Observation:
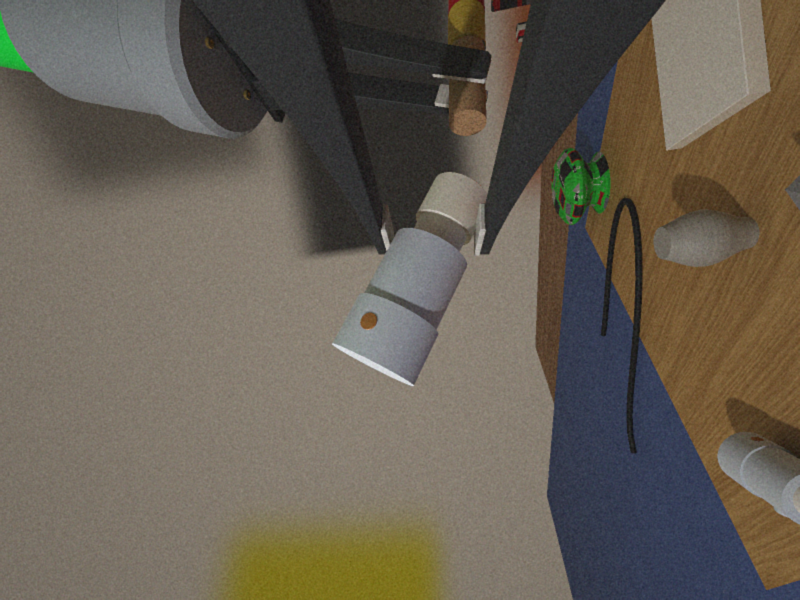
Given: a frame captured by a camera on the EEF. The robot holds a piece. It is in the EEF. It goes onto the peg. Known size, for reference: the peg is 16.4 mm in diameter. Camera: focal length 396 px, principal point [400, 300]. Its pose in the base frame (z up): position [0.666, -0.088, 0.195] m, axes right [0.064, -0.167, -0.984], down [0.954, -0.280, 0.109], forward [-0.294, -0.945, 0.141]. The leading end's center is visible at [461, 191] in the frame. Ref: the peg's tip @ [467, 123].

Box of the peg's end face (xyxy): [449, 109, 486, 135]
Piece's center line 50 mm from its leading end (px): [408, 295]
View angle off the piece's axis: 59°
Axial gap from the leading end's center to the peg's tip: 34.5 mm
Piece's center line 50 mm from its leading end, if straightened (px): [462, 307]
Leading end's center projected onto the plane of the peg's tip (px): [461, 122]
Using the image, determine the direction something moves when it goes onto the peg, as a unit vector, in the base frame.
[-0.99, 0.00, -0.10]
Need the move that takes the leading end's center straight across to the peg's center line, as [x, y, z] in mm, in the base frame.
[0.3, -0.7, -2.9]
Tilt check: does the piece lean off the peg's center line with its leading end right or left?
Right
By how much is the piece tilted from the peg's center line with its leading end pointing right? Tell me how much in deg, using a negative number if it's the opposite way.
24
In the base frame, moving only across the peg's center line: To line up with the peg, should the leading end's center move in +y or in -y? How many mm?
-y, 0.7 mm
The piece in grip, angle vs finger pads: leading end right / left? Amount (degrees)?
Right, 24°
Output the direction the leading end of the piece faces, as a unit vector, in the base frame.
[-0.86, -0.05, -0.50]
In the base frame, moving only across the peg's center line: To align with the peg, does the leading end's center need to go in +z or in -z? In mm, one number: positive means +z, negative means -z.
-2.9
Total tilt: 24°
